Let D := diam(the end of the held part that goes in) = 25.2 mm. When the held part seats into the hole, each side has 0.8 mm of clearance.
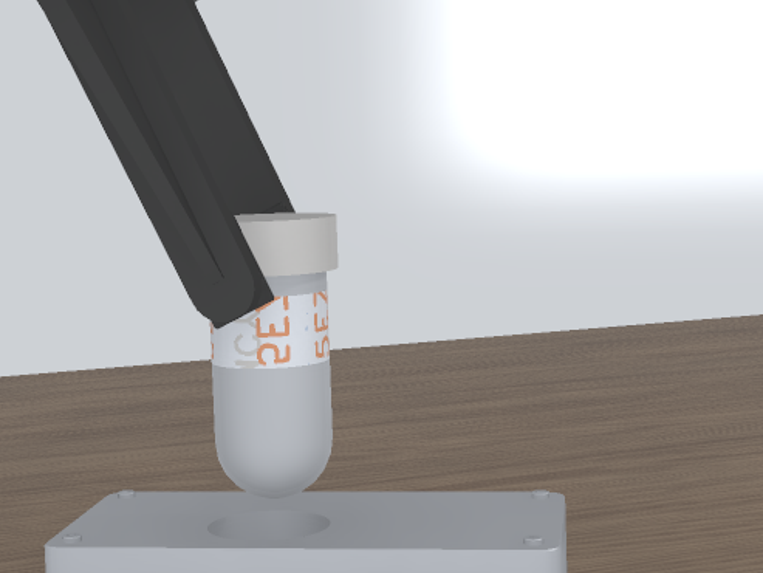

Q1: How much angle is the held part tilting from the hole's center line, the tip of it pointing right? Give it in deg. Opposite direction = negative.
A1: 0
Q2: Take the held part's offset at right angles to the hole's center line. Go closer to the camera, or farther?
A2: Farther.
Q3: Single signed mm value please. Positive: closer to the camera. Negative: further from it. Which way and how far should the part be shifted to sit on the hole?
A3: -2.1
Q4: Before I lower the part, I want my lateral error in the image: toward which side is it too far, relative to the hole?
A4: The right.
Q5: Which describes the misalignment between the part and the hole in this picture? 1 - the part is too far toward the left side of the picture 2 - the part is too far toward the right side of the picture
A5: 2
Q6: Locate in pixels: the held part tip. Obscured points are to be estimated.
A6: (276, 495)
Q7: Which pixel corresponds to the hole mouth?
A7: (268, 525)
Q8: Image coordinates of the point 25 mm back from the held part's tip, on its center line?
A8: (271, 380)
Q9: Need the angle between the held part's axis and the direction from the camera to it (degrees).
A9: 77
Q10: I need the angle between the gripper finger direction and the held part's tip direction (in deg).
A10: 26
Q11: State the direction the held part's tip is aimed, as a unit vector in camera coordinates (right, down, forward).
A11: [0.04, 1.00, 0.07]
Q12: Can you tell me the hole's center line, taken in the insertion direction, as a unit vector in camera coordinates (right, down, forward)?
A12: [0.04, 1.00, 0.07]
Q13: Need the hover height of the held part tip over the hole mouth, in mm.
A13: 6.8
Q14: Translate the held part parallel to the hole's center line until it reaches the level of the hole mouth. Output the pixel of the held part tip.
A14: (277, 527)
